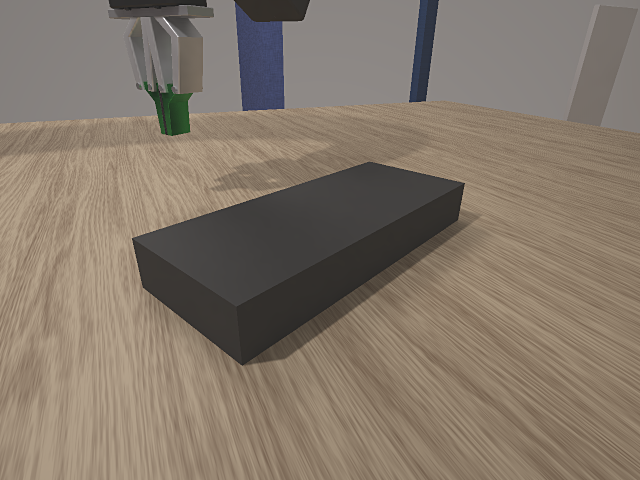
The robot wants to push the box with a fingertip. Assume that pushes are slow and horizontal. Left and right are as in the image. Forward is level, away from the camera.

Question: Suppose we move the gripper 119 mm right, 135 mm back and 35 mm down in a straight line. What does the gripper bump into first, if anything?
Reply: The box
